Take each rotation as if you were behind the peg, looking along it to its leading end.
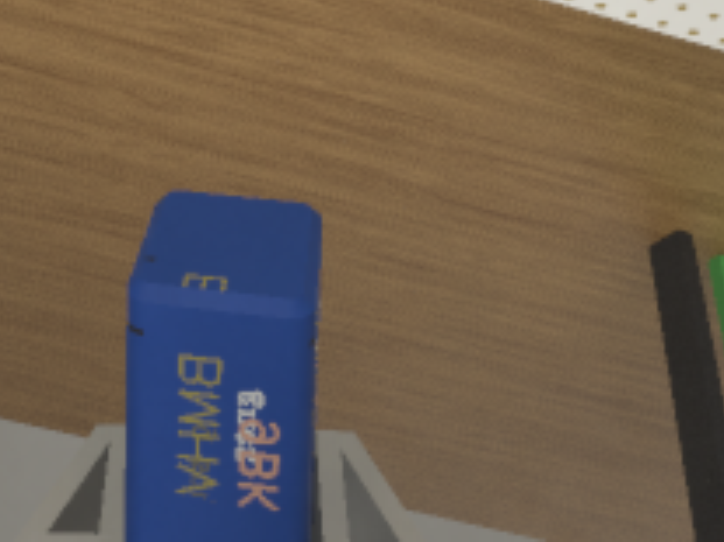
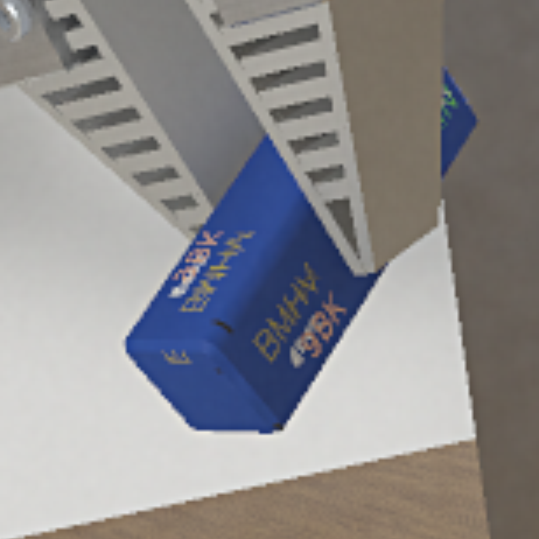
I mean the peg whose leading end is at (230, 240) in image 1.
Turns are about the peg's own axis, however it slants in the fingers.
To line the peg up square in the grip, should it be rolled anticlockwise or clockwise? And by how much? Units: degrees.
Clockwise, 7°
